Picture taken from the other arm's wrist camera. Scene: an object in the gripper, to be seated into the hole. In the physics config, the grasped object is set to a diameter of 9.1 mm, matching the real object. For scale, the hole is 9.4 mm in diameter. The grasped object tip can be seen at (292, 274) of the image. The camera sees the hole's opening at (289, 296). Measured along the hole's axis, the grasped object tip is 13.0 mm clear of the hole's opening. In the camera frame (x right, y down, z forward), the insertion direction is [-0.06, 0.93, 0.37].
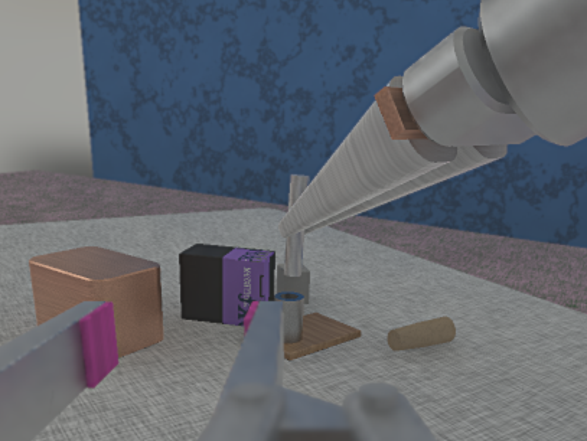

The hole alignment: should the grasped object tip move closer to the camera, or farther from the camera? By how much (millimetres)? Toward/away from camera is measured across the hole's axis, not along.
Hard to tell from this view: somewhere between 2.0 mm closer and 9.0 mm farther. I'd look again from closer, or from another side.

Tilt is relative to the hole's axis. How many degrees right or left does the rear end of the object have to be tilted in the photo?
2° left.

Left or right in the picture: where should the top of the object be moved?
Left
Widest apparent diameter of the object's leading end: 18 px
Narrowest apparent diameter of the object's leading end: 4 px
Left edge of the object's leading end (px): (283, 273)
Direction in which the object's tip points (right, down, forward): [-0.10, 0.94, 0.32]
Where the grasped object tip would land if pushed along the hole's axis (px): (291, 298)
